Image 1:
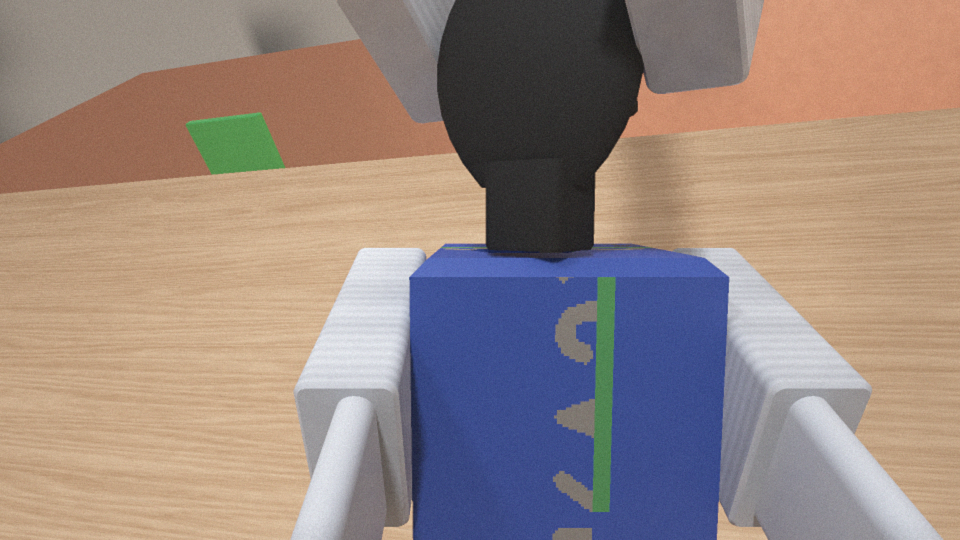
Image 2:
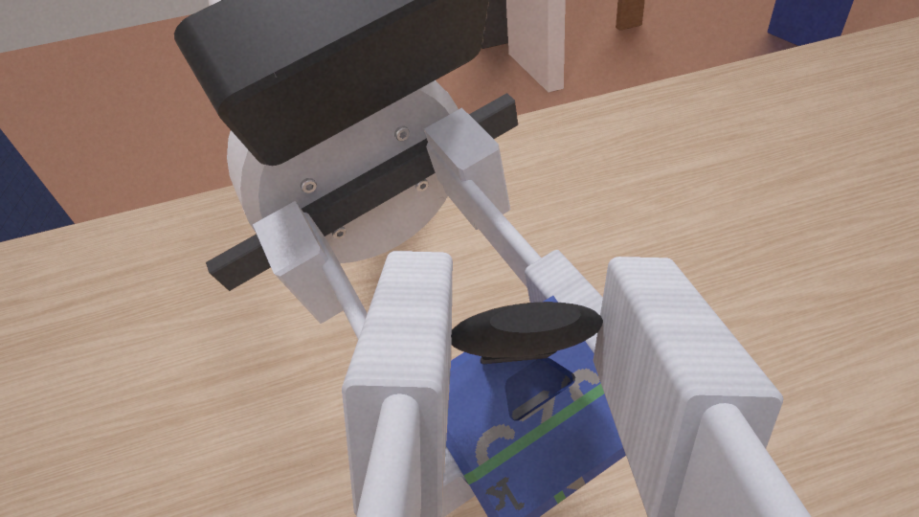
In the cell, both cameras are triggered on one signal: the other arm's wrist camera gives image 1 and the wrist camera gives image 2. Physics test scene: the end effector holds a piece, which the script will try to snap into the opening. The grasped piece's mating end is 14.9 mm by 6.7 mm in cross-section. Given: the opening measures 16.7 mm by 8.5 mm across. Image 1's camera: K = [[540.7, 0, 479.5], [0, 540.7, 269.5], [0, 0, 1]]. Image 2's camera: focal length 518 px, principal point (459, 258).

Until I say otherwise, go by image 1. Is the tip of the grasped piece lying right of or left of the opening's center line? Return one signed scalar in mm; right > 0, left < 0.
1

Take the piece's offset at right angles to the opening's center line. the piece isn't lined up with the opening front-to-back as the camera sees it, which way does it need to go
back, away from the camera

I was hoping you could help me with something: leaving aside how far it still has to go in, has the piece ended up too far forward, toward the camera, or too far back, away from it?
forward

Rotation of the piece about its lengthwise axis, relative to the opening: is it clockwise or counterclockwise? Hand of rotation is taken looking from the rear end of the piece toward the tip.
Clockwise

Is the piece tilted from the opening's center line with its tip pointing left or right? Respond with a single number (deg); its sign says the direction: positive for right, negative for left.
0
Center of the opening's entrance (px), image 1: (526, 251)
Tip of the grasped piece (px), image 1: (530, 249)
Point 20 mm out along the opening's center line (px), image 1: (527, 109)
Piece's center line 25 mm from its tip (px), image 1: (532, 46)
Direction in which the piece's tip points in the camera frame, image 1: [0.00, 0.99, 0.10]
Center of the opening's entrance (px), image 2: (535, 384)
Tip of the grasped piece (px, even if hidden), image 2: (512, 346)
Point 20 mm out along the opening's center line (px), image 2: (550, 379)
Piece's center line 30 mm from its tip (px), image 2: (529, 324)
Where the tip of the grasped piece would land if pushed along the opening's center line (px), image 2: (512, 346)
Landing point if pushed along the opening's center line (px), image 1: (530, 256)

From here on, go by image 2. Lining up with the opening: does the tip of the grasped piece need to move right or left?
Right

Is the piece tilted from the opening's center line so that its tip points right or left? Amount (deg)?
0°
